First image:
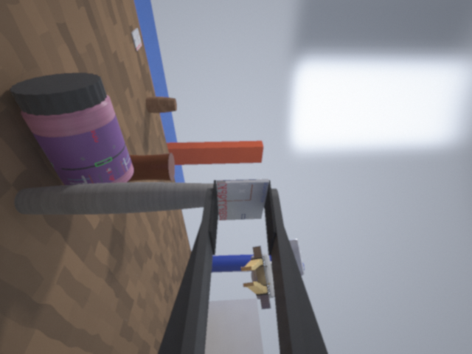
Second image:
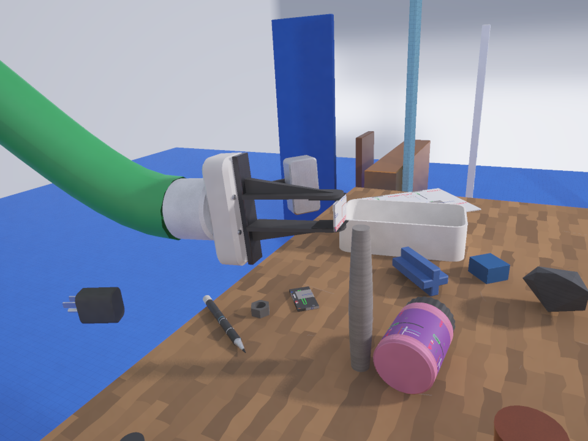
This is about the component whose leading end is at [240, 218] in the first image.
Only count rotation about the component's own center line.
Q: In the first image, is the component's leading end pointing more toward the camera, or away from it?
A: away
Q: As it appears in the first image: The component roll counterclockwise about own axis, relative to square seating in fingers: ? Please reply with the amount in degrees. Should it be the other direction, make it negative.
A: +4
